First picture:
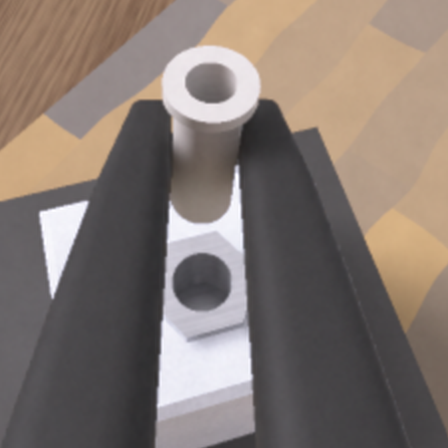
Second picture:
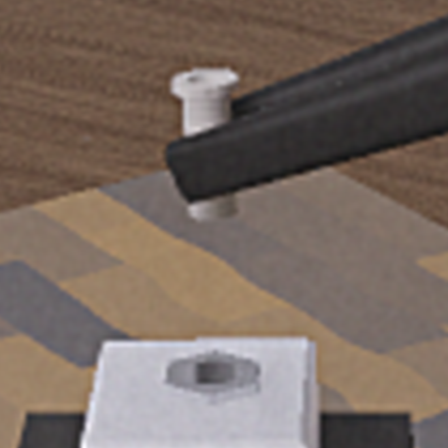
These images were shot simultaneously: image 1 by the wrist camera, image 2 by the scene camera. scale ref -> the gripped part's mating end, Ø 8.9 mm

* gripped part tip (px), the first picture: [201, 196]
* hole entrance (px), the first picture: [202, 281]
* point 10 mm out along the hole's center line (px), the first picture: [201, 256]
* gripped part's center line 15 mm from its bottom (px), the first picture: [206, 135]
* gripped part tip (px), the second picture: [214, 212]
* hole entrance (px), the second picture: [212, 372]
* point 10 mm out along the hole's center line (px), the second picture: [210, 324]
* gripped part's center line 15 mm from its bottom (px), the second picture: [208, 135]
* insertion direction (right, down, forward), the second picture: [0.05, 0.94, 0.34]
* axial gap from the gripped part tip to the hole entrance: 32.9 mm
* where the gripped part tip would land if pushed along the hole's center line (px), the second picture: [220, 373]
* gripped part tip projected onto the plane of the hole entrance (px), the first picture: [201, 290]
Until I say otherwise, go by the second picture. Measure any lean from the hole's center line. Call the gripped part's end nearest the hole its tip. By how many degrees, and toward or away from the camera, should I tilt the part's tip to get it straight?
4 degrees, away from the camera.
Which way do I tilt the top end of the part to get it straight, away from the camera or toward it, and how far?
Toward the camera, 4 degrees
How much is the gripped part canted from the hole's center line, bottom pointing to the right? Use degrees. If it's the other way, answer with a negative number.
2
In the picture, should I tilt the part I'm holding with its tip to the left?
Yes
